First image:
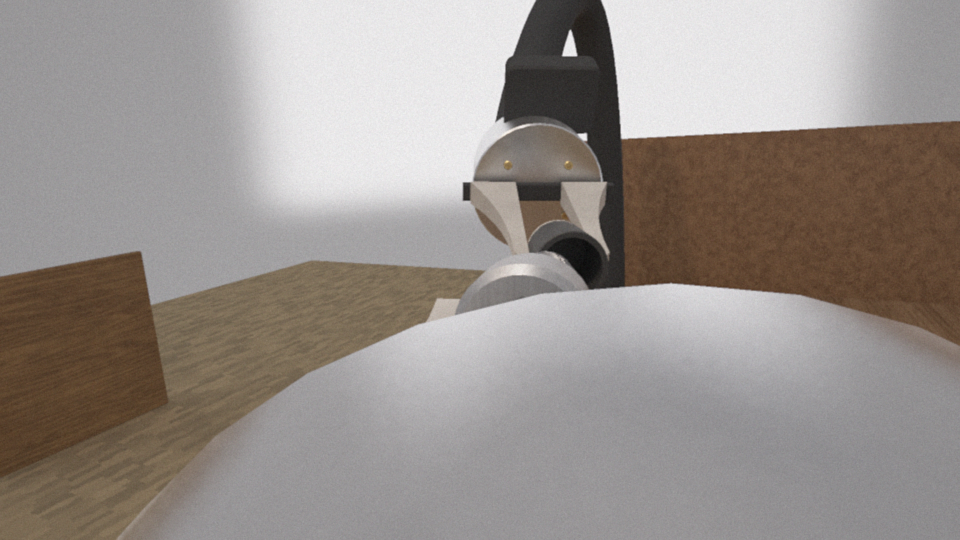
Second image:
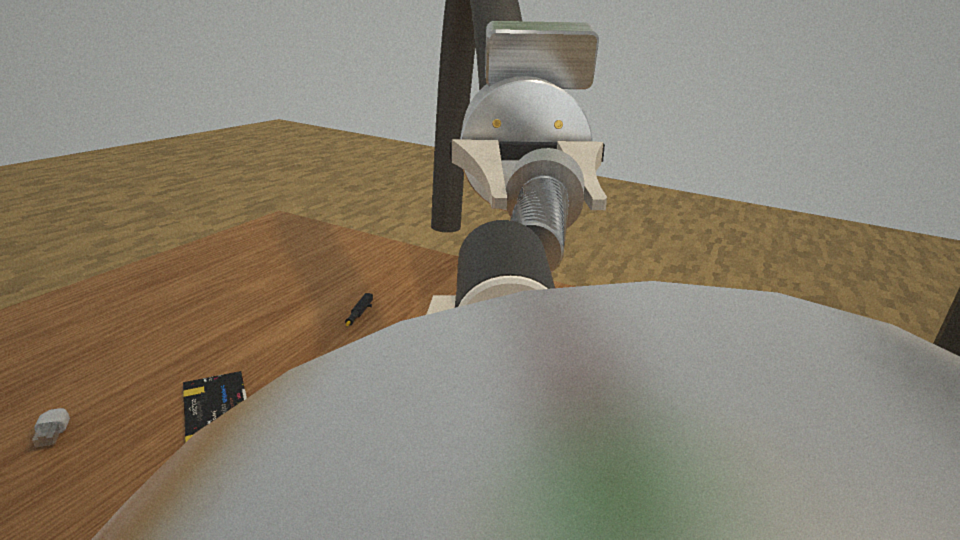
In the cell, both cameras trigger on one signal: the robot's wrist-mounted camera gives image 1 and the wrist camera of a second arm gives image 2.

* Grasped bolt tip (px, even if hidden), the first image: (545, 280)
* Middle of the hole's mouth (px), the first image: (571, 268)
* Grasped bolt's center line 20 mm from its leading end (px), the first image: (540, 292)
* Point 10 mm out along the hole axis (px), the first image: (576, 273)
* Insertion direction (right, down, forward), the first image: [0.00, -0.19, 0.98]
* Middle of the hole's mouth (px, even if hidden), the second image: (501, 260)
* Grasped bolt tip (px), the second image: (532, 251)
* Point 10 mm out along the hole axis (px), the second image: (500, 246)
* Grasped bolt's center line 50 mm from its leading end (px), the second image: (543, 197)
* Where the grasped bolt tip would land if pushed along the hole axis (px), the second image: (535, 266)
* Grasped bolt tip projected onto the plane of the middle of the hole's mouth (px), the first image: (542, 273)
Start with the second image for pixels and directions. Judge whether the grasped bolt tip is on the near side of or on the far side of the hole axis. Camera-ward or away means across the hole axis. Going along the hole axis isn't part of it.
Far side
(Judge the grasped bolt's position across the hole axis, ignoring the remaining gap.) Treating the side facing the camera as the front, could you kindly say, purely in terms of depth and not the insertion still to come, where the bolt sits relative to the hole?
Behind it
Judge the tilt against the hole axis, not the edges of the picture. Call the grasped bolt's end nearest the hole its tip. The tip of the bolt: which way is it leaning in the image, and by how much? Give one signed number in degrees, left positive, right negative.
11°
